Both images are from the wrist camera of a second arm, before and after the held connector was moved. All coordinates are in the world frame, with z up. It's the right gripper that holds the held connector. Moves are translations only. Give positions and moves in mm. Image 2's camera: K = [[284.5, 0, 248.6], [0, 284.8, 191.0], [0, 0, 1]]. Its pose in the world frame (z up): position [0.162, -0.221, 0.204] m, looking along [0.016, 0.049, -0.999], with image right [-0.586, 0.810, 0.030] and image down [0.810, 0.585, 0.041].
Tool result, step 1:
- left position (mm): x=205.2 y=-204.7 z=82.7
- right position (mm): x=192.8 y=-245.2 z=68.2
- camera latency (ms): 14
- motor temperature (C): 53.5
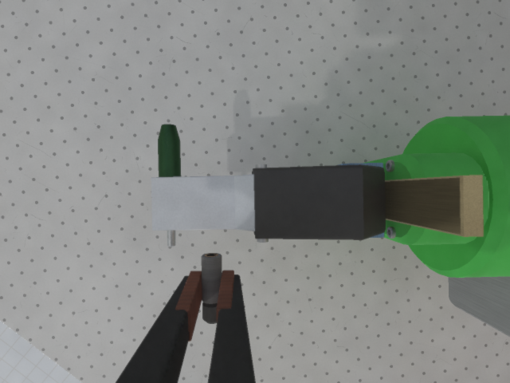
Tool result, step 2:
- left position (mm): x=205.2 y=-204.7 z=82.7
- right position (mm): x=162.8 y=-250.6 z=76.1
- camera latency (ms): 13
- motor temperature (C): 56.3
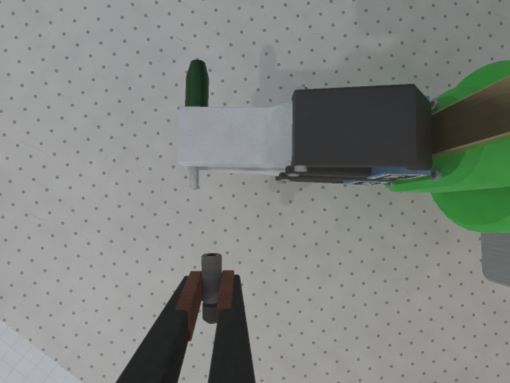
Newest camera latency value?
13 ms

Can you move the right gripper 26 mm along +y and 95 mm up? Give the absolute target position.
x=162.8 y=-224.6 z=171.1

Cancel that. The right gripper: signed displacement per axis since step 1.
x=-30.0 y=-5.4 z=7.9

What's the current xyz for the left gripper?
x=205.2 y=-204.7 z=82.7
